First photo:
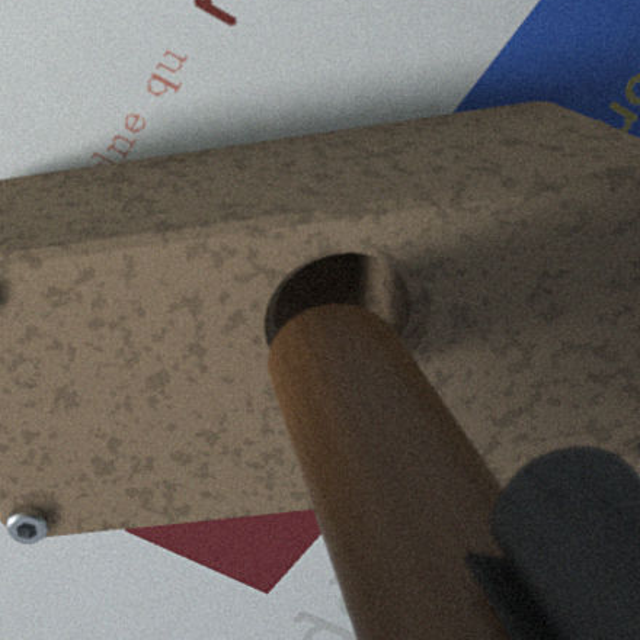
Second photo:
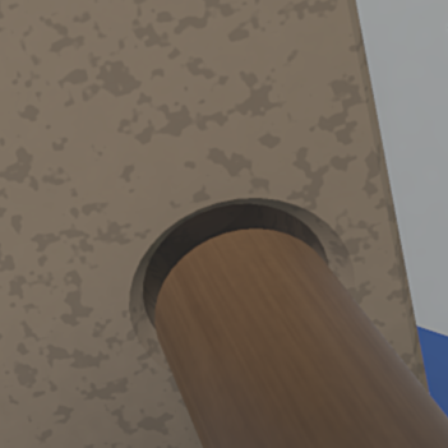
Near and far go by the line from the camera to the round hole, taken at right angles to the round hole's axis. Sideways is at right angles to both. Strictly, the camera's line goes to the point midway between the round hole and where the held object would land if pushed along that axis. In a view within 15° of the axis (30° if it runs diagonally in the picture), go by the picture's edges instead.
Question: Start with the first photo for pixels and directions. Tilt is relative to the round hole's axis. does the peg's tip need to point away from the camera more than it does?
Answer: no

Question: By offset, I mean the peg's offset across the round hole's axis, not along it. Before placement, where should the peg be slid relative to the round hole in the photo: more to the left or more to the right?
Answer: It should be slid more to the right.

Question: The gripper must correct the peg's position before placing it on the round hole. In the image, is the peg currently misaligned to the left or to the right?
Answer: To the left
